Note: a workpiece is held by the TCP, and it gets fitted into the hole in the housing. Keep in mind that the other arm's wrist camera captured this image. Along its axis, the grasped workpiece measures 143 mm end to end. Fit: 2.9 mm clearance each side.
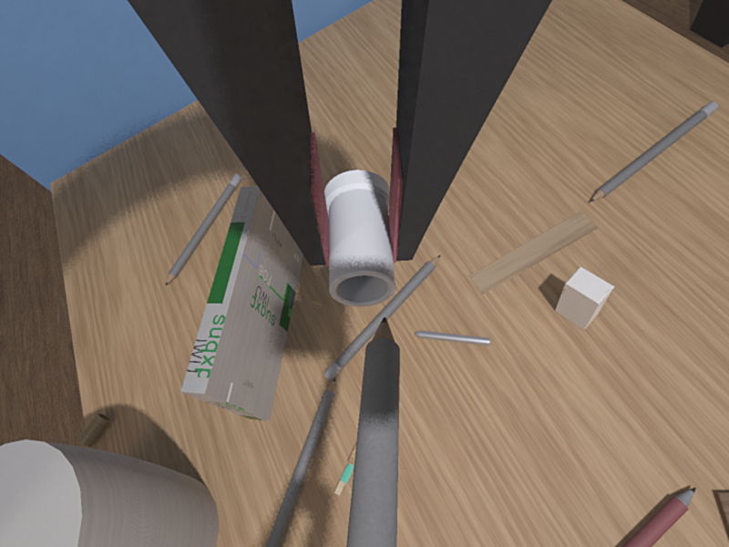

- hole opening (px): (362, 290)
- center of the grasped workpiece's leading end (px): (384, 318)
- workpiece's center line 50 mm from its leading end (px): (374, 502)
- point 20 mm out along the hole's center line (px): (366, 356)
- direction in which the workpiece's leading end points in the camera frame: [0.08, -0.65, 0.76]
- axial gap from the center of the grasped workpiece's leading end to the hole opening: 8.3 mm
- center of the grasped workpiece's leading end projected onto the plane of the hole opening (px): (382, 292)

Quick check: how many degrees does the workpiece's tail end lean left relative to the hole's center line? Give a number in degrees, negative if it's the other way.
6

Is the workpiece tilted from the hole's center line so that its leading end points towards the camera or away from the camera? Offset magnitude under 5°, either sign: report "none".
away

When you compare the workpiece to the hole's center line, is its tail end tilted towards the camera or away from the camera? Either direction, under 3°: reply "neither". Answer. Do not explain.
towards

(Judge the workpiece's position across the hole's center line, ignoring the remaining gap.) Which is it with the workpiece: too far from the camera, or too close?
Too far from the camera, 1.7 mm.

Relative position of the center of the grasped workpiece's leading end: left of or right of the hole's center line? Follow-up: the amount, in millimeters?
right, 5.6 mm
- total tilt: 19°
